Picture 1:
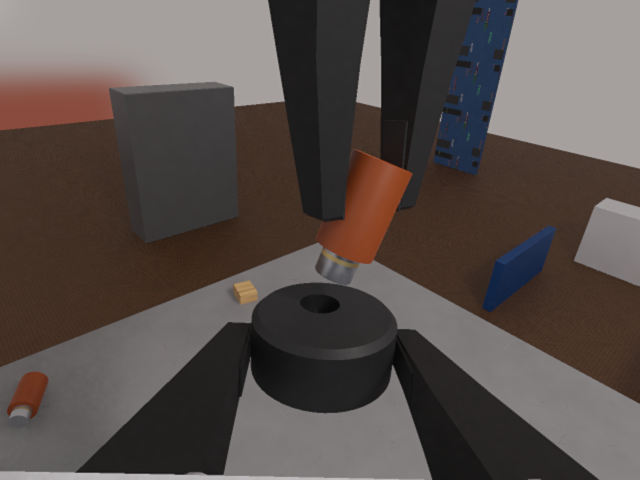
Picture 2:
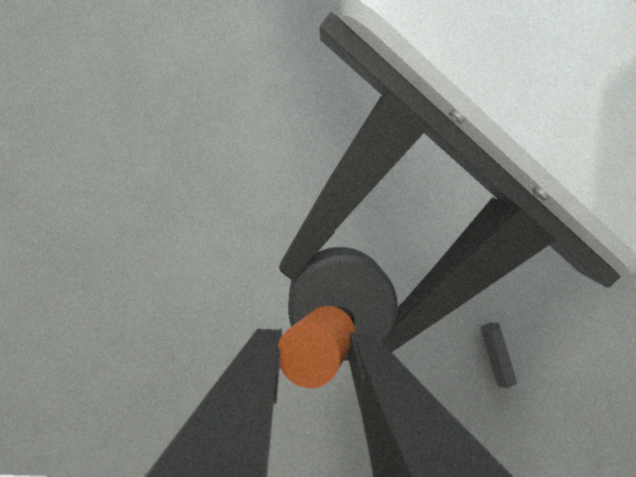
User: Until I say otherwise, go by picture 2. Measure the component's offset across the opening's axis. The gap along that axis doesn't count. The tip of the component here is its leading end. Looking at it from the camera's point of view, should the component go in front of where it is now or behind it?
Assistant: behind

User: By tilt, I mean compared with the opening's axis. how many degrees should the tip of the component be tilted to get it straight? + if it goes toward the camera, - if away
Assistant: +13°

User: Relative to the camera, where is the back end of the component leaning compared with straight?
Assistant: Toward the camera

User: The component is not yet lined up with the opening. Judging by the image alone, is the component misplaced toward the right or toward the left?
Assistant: Toward the left

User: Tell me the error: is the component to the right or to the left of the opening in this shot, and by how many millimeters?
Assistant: To the left, 2.1 millimeters

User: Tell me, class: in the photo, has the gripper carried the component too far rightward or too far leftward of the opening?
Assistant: It has carried it too far leftward.

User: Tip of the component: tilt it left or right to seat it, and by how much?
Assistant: Left by 14°

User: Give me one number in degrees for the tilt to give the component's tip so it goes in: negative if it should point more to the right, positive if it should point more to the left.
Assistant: +14°
